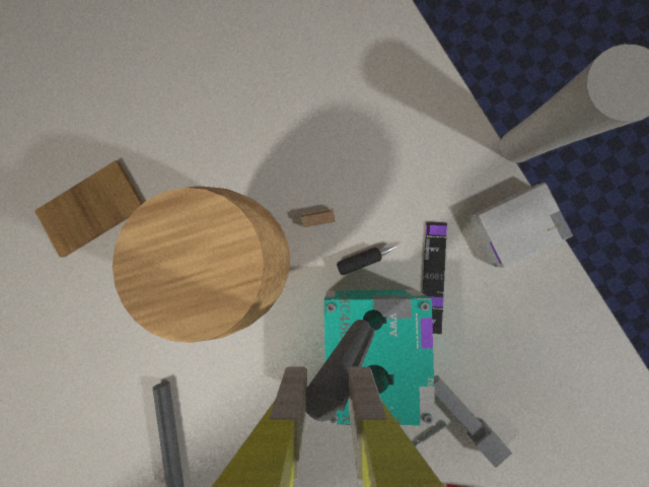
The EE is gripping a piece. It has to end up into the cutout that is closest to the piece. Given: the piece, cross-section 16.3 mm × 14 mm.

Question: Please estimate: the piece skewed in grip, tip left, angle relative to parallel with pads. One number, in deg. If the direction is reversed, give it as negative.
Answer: -16
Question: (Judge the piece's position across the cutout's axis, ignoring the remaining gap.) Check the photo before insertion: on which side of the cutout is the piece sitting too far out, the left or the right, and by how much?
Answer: The left, 10.5 mm
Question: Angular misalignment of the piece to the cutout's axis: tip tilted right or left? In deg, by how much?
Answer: 13 degrees right
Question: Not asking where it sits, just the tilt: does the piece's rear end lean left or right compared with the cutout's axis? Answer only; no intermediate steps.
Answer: Left
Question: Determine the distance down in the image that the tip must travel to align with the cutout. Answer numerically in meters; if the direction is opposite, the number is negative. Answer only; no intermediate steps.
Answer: -0.0009
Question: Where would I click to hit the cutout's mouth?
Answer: [373, 320]
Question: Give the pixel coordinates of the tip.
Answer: [361, 329]
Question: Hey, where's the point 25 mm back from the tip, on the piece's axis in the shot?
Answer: [354, 341]
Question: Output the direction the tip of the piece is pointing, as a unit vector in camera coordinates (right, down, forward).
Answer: [0.27, 0.00, 0.96]
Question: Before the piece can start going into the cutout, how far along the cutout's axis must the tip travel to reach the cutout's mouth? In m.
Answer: Can't tell exactly from nearly end-on: roughly 0.0080 to 0.0330 m. A look from the side would settle it.
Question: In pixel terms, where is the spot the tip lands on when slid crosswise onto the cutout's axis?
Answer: [376, 328]
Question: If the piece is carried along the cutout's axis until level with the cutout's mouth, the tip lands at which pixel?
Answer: [359, 321]
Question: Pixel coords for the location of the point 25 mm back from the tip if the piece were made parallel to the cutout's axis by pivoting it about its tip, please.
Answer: [363, 341]
